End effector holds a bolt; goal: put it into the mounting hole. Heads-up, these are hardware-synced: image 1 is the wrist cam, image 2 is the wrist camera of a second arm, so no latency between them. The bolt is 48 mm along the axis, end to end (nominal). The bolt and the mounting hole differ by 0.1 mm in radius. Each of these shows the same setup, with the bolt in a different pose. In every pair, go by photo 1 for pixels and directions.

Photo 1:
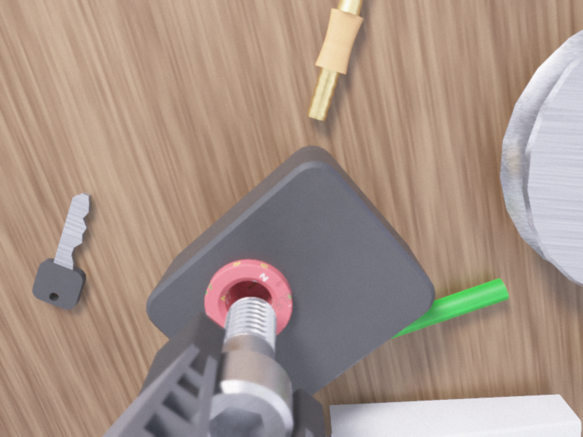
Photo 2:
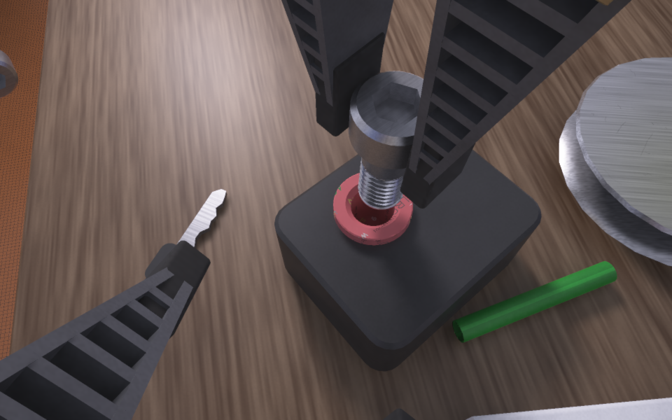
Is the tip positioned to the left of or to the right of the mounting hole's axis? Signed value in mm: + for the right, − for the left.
1.9

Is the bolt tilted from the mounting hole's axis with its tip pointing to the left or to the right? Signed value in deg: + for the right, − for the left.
-2

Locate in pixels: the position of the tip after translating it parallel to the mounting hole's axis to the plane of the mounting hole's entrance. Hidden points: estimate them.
(254, 304)

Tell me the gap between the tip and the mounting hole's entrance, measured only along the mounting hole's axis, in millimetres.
8.9

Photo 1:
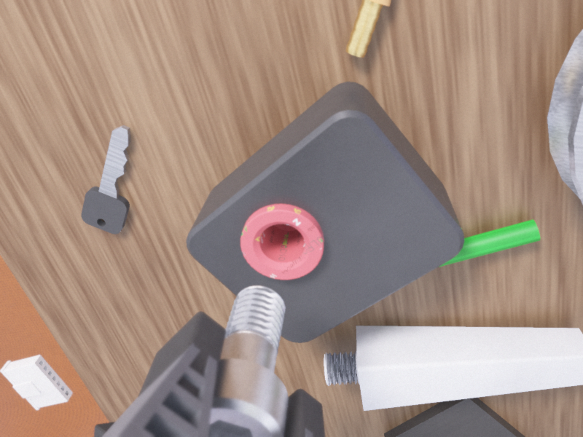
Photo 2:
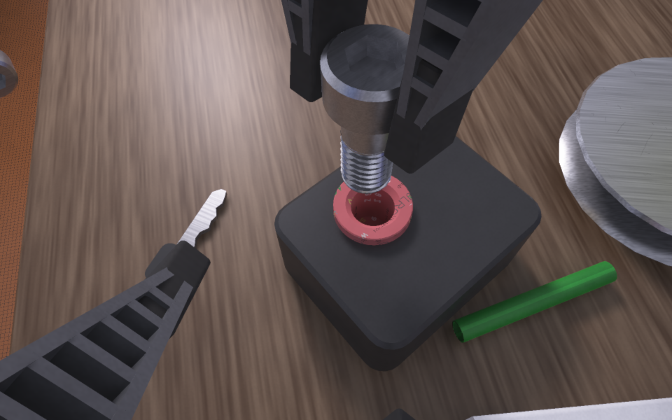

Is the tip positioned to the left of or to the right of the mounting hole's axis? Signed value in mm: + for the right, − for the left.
-2.9

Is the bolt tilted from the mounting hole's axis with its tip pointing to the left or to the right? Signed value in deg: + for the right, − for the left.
0

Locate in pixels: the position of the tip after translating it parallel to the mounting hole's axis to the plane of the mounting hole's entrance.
(271, 256)

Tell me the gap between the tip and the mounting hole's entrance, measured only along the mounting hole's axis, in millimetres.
26.4

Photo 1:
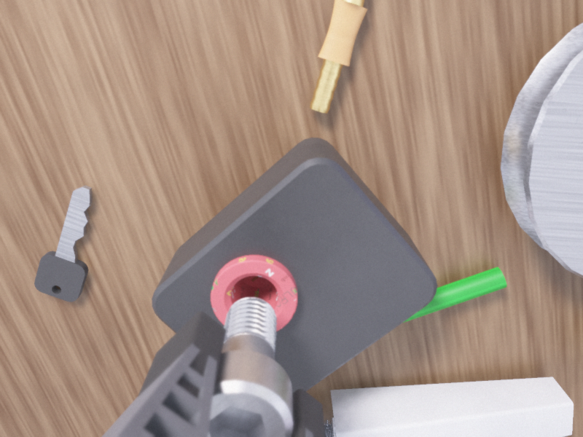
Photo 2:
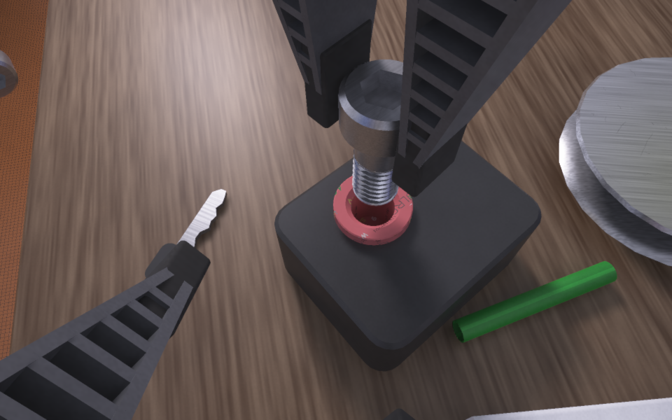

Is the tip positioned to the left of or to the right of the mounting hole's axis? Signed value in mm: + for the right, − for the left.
0.0

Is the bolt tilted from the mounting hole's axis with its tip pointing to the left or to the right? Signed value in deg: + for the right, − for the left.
0

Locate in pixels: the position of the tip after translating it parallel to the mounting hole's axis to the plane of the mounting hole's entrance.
(254, 300)

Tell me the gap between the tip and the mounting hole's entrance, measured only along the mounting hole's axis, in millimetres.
11.3

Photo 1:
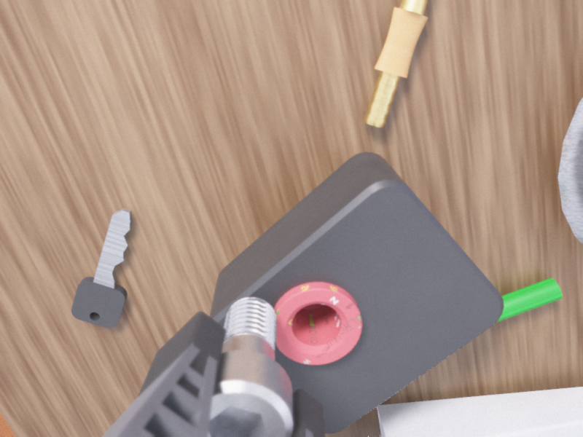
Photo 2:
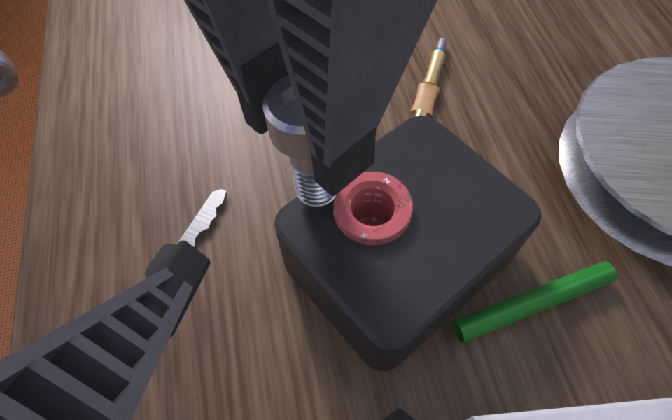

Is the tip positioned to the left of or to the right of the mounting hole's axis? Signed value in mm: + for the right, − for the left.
-20.5

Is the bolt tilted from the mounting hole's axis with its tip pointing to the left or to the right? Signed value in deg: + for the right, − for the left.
2

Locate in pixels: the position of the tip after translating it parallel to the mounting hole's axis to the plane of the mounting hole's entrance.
(251, 317)

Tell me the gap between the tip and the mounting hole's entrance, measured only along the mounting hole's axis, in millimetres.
0.5

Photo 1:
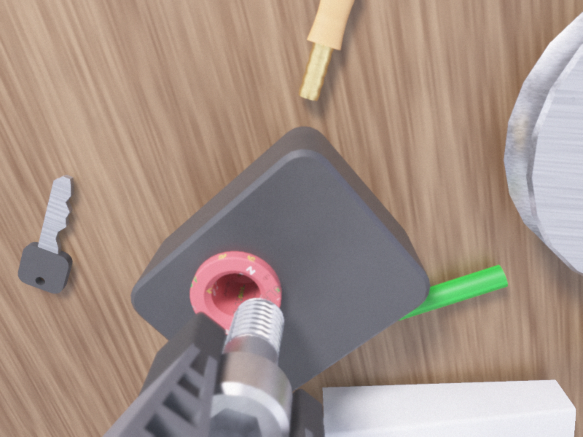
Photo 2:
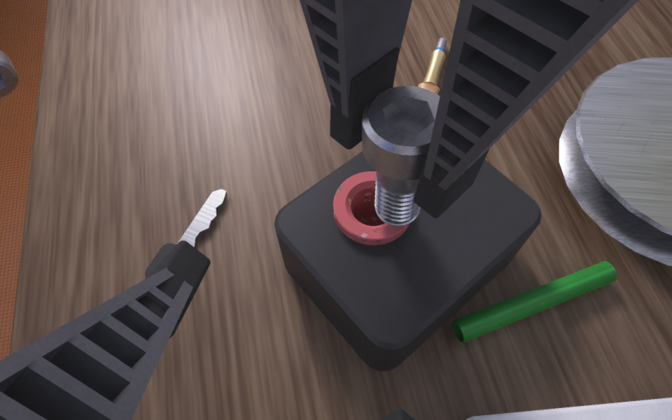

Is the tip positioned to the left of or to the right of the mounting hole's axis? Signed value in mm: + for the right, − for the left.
8.8

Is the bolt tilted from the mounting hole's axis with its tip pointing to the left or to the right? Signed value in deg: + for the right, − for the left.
2

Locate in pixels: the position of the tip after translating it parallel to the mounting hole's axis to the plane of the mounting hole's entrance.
(260, 310)

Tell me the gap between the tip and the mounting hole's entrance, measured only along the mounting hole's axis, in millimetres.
4.8

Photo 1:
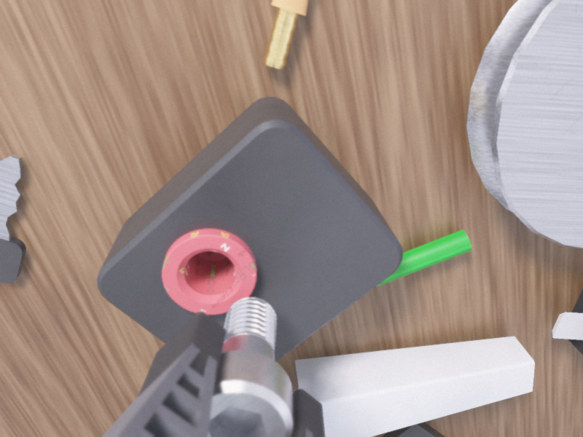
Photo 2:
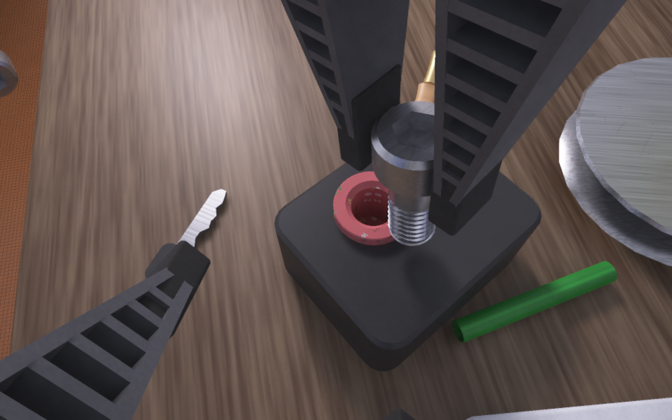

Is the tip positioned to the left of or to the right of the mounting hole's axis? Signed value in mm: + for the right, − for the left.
13.5

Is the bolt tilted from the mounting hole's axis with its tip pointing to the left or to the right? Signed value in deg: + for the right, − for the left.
5

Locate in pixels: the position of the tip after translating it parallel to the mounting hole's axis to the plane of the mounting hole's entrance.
(251, 307)

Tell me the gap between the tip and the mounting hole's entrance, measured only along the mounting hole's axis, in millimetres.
5.4
